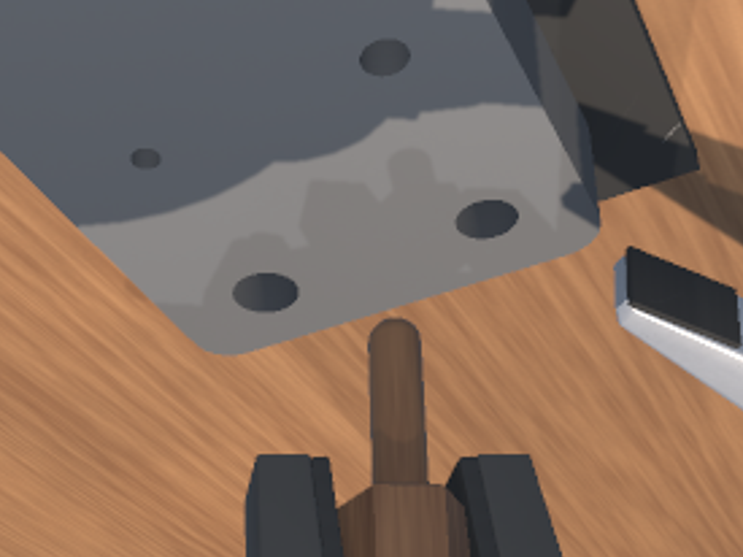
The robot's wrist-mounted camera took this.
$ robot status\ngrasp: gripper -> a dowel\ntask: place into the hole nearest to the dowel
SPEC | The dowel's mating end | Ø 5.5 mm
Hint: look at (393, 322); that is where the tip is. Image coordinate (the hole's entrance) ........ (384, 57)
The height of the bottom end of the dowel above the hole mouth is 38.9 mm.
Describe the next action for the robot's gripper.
It's lined up and straight, so slide it straight in.

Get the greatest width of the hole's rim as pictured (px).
51 px

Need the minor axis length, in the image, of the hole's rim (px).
37 px

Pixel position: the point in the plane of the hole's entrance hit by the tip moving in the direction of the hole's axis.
(384, 58)
